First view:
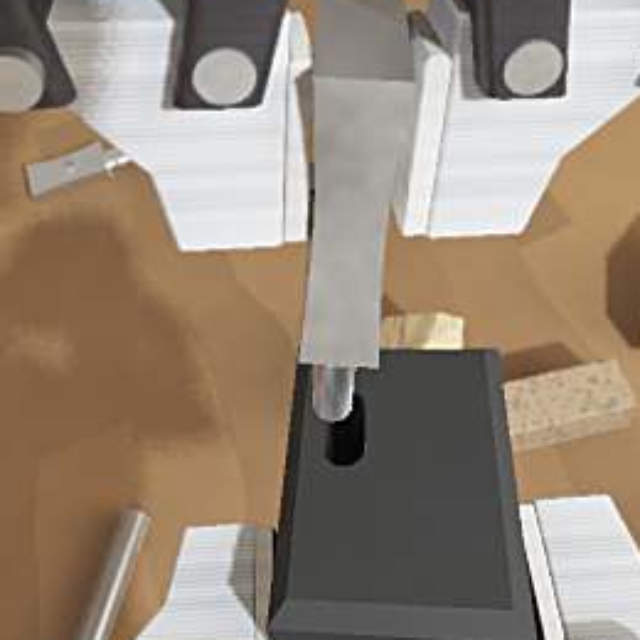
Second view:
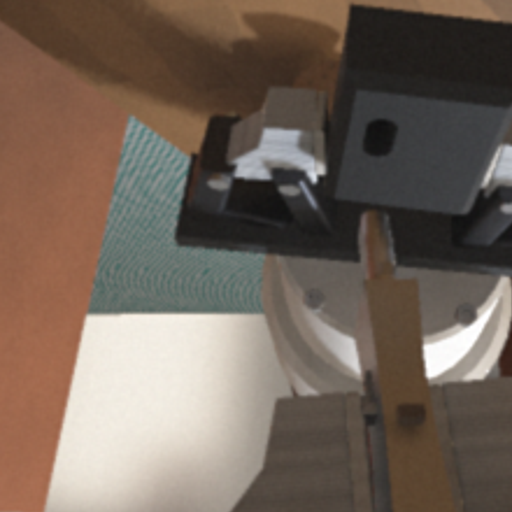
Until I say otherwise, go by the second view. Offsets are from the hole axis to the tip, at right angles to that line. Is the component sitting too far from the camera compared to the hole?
Yes

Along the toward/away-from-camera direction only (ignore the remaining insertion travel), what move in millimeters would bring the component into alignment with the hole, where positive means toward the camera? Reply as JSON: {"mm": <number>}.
{"mm": 4.2}

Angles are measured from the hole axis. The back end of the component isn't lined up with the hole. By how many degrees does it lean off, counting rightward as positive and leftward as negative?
+8°

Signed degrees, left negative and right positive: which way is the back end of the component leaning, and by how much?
+8°

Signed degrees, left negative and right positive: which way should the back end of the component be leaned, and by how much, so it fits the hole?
-8°

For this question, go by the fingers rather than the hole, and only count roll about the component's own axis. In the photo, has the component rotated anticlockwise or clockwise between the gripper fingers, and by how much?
It has rotated 10° clockwise between the fingers.

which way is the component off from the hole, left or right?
left

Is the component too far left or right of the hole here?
left

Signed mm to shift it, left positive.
-0.7 mm

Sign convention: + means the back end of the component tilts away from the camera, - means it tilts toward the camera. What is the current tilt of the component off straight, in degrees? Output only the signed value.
-2

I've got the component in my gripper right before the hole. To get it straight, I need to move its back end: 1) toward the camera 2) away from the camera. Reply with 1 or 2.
2

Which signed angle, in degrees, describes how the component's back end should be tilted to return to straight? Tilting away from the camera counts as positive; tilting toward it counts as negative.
+2°
